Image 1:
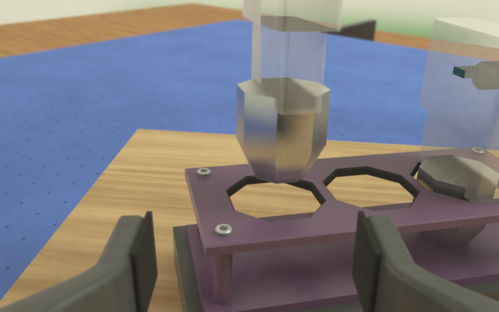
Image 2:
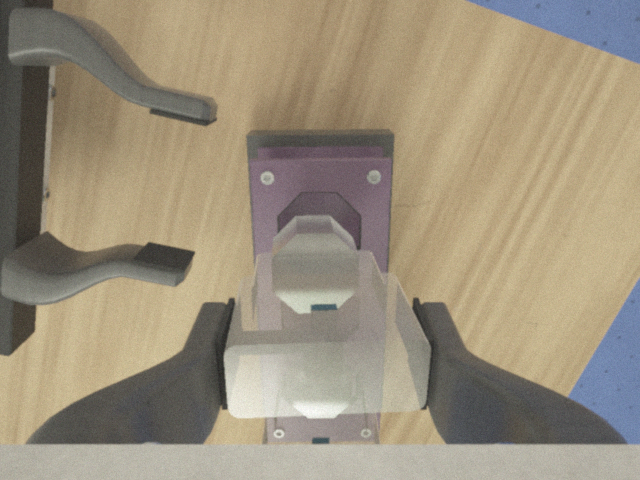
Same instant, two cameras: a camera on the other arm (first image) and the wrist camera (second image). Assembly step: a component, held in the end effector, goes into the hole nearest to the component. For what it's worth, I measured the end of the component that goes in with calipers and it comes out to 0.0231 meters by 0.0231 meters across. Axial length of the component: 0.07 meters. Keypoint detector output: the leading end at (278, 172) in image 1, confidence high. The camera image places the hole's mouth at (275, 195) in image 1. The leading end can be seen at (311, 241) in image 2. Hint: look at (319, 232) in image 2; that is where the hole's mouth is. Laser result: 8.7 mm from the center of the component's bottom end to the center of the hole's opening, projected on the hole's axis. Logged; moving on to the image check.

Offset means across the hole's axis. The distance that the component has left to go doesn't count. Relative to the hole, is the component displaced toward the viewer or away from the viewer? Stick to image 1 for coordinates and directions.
Toward the viewer
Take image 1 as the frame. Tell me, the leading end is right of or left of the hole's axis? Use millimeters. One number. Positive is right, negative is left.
+1
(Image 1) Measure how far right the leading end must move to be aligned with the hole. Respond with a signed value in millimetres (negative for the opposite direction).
-1
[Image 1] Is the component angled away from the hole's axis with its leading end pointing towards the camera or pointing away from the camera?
towards
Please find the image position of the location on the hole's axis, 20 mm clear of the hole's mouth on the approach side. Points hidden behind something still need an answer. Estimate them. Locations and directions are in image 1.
(279, 132)
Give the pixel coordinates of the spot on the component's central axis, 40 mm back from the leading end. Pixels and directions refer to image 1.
(286, 28)
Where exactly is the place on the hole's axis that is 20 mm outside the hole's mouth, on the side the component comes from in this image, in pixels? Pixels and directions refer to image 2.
(319, 255)
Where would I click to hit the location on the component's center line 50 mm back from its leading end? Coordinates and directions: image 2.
(321, 323)
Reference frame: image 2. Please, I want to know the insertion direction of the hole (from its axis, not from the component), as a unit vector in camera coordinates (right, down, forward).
[0.00, -0.35, 0.94]
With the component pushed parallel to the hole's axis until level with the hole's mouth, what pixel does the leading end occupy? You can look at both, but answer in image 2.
(312, 232)
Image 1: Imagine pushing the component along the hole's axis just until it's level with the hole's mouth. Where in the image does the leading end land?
(277, 199)
